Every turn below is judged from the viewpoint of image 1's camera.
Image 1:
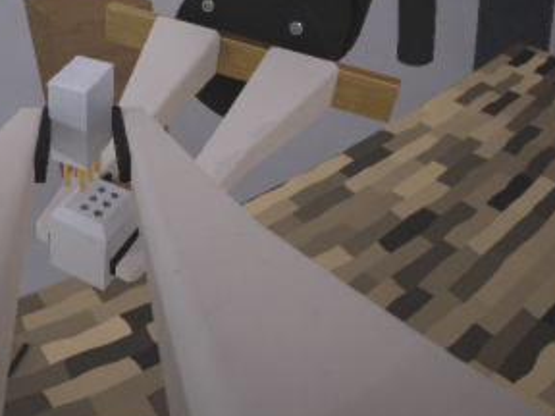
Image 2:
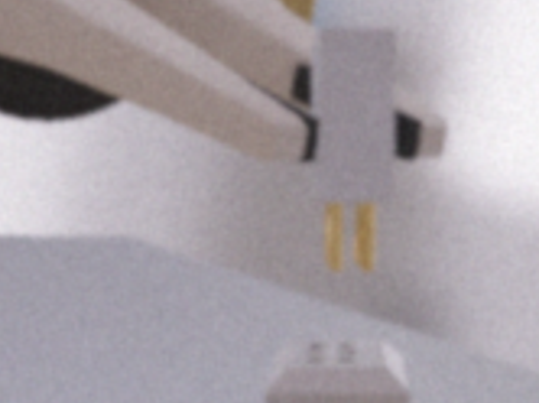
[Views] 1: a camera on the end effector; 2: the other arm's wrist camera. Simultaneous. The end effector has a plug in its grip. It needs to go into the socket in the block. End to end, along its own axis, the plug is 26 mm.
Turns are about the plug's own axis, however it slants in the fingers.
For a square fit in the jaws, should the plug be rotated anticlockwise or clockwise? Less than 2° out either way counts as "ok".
anticlockwise
